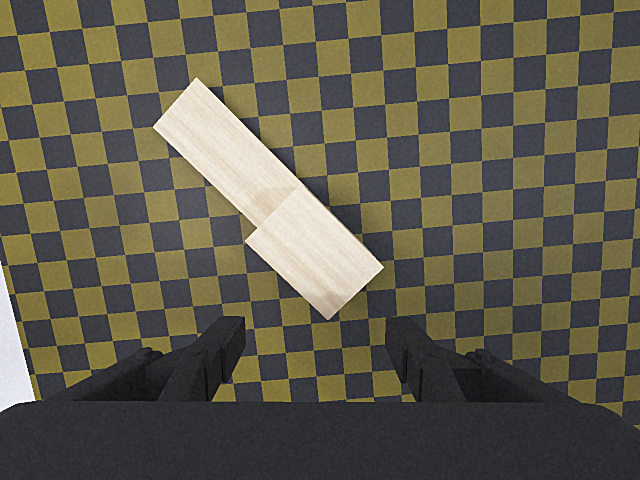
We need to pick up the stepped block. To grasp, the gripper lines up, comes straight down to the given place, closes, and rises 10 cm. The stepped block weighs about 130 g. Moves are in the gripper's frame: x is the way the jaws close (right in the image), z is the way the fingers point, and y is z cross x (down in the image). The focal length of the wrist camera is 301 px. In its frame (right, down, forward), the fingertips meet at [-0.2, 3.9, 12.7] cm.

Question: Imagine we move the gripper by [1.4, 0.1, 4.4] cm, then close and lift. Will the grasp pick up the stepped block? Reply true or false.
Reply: false

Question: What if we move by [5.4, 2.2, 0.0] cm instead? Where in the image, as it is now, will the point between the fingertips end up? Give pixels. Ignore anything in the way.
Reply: [440, 380]

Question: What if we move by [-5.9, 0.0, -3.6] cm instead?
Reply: [121, 383]

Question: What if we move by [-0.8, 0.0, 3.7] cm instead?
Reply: [302, 300]

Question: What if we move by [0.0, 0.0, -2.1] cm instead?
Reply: [314, 357]

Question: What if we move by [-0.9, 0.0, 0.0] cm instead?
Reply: [293, 331]

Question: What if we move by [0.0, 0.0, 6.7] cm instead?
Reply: [316, 285]

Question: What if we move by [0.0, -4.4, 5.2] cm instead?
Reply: [316, 218]
